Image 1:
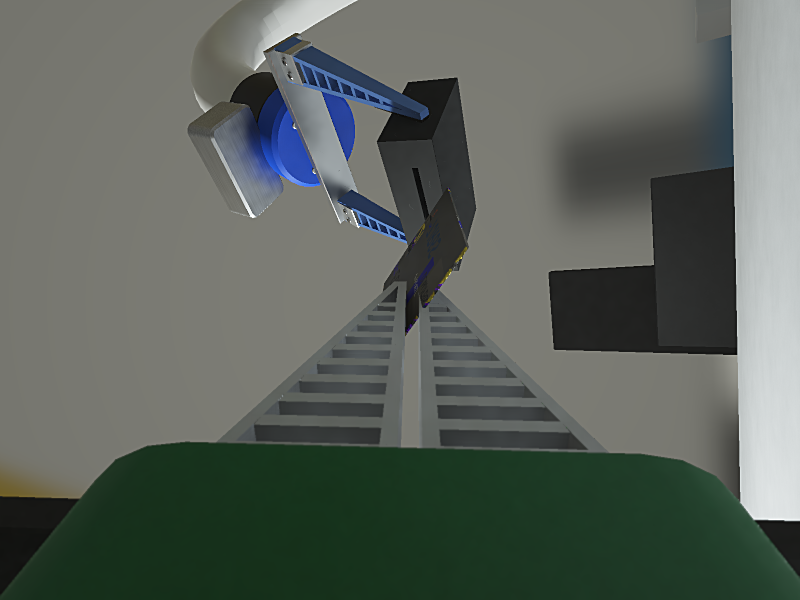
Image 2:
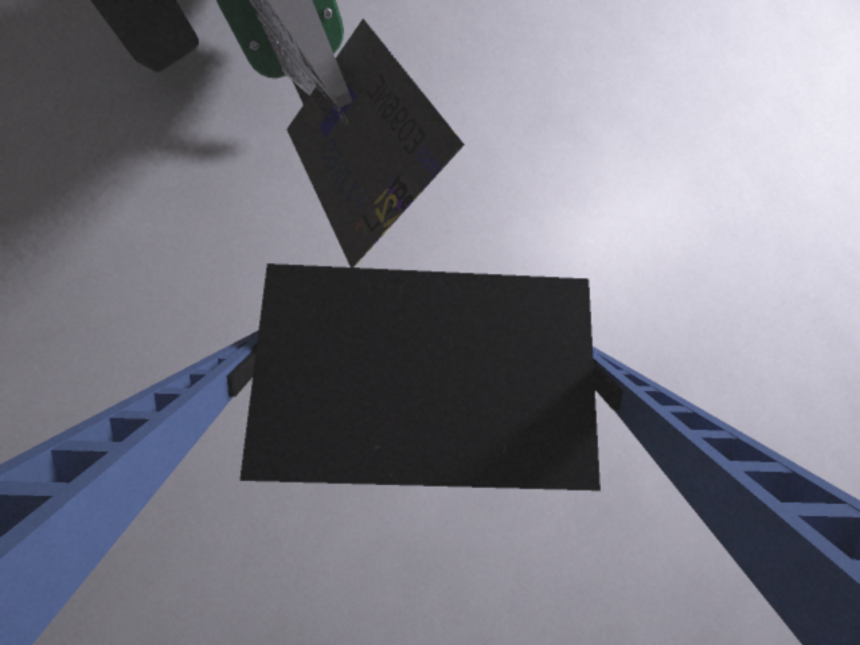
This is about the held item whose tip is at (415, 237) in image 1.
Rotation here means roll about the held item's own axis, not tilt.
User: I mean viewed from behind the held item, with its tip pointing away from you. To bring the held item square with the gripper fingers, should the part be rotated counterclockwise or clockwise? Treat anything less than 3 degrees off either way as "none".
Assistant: counterclockwise
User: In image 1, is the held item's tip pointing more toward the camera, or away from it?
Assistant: away
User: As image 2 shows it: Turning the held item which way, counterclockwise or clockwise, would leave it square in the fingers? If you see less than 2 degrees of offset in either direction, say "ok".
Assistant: clockwise
